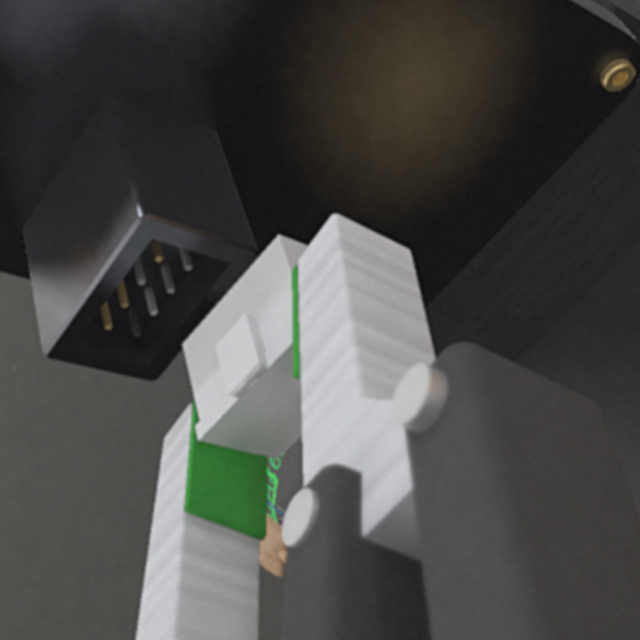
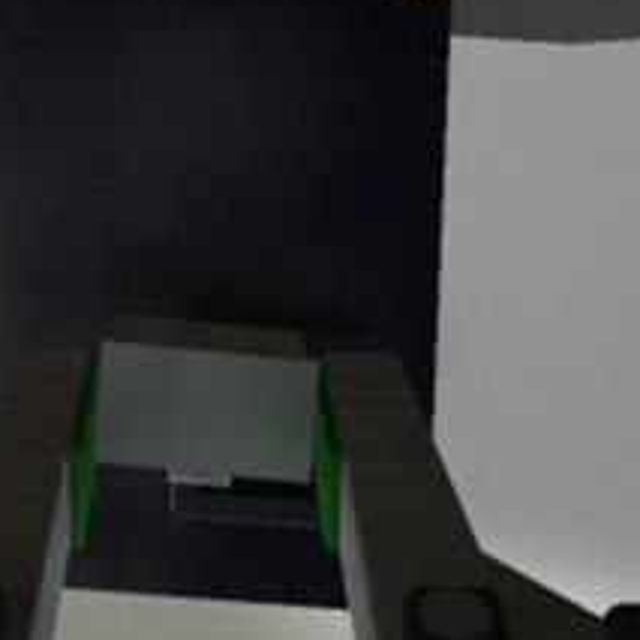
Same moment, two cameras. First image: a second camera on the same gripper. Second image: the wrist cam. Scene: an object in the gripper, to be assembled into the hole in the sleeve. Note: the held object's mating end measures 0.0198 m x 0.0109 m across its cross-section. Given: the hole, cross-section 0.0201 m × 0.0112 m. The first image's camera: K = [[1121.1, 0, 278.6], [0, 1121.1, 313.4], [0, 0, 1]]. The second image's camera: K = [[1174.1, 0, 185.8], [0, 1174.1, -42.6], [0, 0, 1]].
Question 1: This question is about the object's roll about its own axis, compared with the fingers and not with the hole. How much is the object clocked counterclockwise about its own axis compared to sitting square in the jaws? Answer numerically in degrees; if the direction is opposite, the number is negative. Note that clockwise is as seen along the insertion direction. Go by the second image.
-5.2
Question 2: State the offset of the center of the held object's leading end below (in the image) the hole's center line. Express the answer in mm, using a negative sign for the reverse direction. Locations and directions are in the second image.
-10
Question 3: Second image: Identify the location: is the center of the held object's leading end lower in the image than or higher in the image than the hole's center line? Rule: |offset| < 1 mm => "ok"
Higher
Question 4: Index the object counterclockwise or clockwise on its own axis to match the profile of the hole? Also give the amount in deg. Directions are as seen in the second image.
1.8 degrees counterclockwise
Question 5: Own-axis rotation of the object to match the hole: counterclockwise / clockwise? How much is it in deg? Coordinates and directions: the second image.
1.8 degrees counterclockwise
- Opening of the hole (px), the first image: (150, 306)
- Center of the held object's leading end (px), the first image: (265, 302)
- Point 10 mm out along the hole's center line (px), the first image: (165, 368)
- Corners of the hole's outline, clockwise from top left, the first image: (151, 238), (231, 262), (148, 367), (71, 349)
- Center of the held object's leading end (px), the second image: (203, 372)
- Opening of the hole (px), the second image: (288, 448)
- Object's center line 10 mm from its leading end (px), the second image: (204, 399)
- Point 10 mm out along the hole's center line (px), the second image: (294, 477)
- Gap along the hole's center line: 6 mm
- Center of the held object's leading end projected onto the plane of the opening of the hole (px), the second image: (203, 360)
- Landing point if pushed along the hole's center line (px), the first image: (253, 268)
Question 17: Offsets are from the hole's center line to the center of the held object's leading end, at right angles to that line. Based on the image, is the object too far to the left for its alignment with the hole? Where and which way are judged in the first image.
No
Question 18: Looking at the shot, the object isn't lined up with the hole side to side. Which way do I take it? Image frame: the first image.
Left
